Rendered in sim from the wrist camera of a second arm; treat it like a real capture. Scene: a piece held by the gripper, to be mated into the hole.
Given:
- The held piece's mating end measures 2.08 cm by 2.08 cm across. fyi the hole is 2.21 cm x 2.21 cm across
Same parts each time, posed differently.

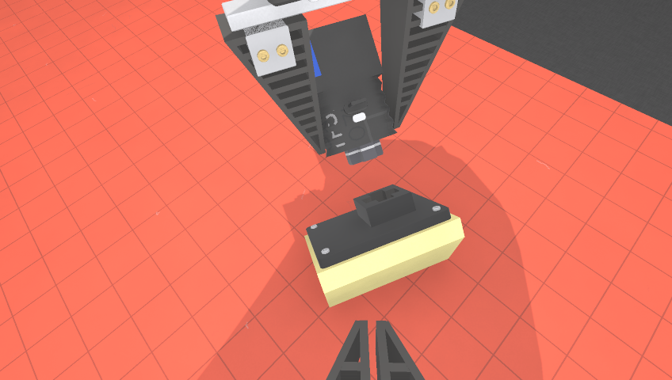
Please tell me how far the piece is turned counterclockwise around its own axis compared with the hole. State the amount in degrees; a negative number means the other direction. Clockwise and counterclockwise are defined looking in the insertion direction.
1

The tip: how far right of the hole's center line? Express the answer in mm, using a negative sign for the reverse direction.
-2.1

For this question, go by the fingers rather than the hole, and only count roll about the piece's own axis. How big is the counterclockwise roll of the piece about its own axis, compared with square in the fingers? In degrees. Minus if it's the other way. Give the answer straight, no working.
0

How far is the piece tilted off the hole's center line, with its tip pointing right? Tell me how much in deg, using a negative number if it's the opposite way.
2

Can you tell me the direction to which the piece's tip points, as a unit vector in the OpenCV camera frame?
[0.32, 0.94, 0.14]

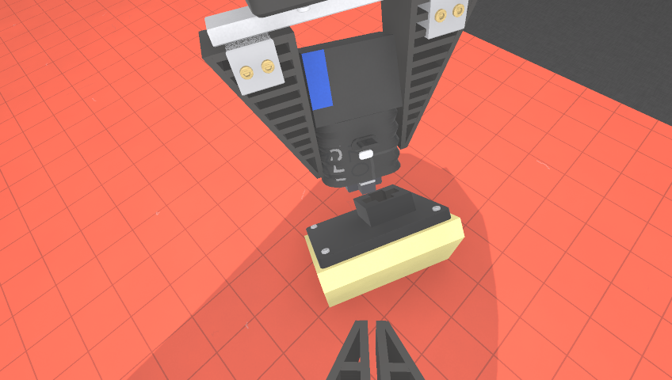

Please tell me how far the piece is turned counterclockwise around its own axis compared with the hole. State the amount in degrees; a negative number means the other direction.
0

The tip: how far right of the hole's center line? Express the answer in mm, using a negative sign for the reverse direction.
-8.2

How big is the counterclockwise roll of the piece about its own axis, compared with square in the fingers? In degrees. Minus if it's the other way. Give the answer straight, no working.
-1

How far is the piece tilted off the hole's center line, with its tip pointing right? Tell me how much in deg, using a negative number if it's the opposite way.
-8

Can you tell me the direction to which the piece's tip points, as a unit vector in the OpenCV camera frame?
[0.16, 0.84, 0.51]

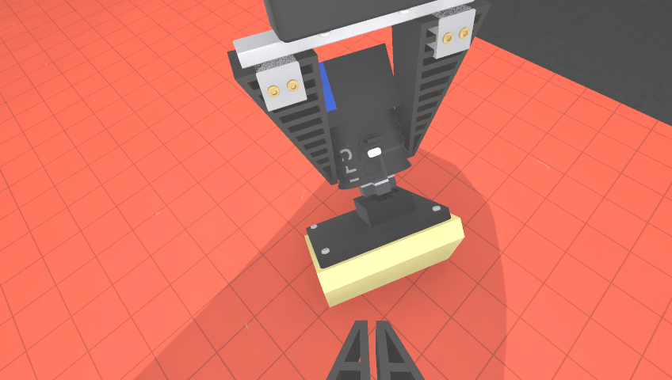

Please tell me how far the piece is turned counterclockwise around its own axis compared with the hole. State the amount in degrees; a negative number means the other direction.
0

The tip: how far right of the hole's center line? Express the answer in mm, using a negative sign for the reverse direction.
0.0

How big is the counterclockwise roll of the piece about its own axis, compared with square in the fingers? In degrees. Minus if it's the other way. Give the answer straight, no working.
0

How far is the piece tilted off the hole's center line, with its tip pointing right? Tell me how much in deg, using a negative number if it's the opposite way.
0

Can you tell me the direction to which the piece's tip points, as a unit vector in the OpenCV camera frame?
[0.30, 0.93, 0.23]

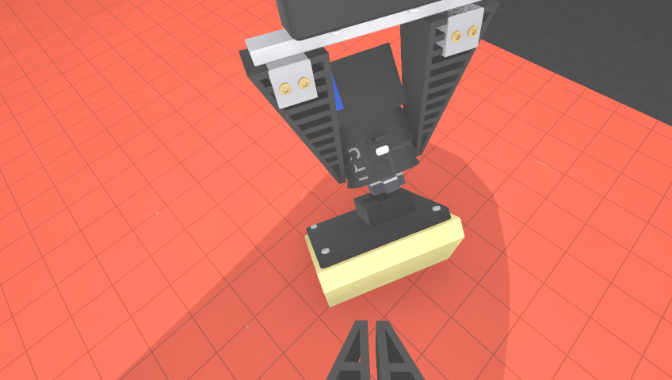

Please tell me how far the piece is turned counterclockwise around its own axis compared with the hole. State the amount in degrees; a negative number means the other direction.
0

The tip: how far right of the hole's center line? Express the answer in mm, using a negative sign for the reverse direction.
5.4

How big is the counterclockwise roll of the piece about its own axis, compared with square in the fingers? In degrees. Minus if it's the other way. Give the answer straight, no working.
0

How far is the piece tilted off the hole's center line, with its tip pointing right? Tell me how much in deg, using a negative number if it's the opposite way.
2

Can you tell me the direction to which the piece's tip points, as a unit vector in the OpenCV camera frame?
[0.33, 0.92, 0.20]

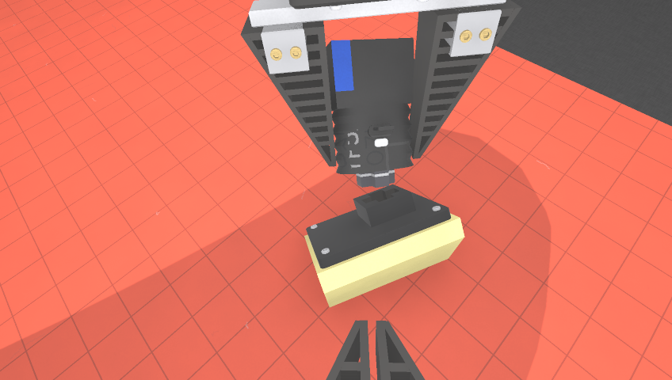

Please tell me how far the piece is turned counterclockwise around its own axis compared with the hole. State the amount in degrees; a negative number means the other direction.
2

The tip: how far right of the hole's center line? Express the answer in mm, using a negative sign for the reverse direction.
-0.7

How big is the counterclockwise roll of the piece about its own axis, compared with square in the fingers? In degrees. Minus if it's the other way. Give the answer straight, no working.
13

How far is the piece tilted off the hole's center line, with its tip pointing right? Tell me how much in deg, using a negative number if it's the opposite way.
-12

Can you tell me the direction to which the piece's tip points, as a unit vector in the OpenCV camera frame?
[0.09, 0.98, 0.20]

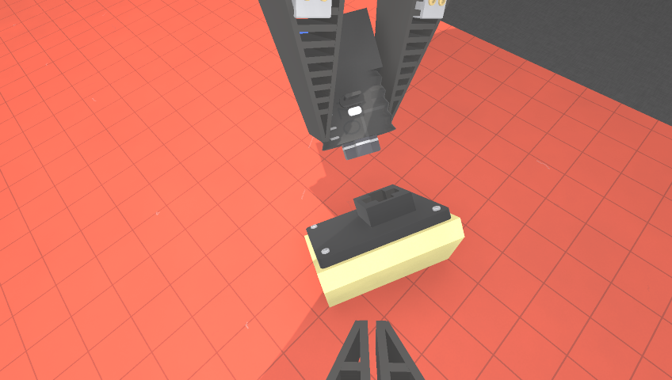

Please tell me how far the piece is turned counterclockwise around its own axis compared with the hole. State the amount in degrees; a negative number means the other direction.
-5

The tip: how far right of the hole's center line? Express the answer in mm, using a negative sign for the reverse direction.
-3.1

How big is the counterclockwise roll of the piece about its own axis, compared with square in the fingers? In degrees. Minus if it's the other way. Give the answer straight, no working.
-28

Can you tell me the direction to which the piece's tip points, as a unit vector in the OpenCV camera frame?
[0.28, 0.96, 0.08]

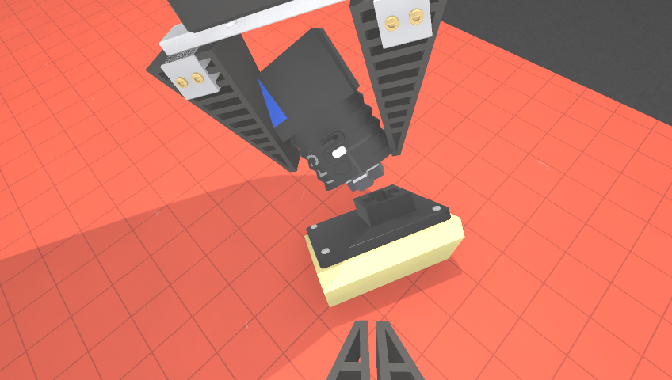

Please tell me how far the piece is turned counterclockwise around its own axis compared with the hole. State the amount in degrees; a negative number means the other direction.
-27

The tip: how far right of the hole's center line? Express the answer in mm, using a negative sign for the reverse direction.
-4.0

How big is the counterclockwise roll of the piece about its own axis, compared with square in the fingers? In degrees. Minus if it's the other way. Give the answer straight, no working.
2

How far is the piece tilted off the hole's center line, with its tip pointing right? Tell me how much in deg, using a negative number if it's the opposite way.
17

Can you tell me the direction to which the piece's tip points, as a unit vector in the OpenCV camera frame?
[0.57, 0.78, 0.26]

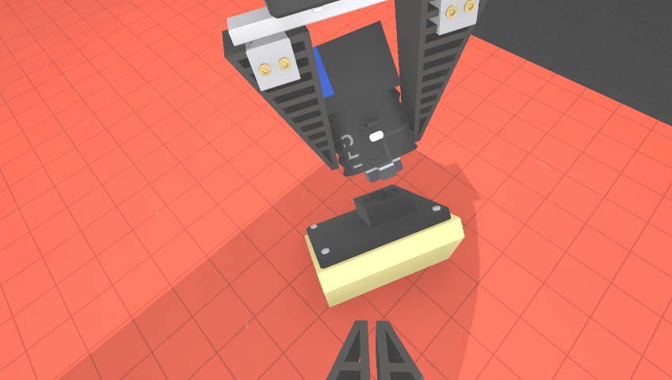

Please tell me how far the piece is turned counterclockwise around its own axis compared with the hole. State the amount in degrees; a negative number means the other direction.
-4

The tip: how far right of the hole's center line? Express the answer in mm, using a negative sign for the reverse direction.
6.2

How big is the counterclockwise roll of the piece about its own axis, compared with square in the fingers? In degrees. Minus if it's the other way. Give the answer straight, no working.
0

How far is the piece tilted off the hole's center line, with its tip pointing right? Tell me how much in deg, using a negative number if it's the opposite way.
4

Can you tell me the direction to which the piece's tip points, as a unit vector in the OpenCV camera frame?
[0.37, 0.90, 0.23]
